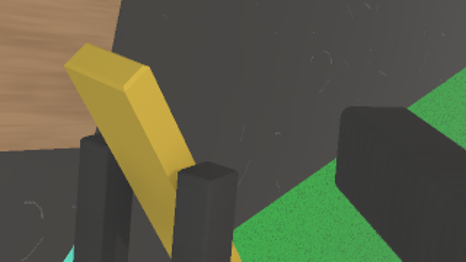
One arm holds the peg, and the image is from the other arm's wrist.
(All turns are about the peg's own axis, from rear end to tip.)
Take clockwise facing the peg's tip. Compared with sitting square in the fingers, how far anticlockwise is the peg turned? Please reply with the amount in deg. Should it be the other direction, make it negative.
-7
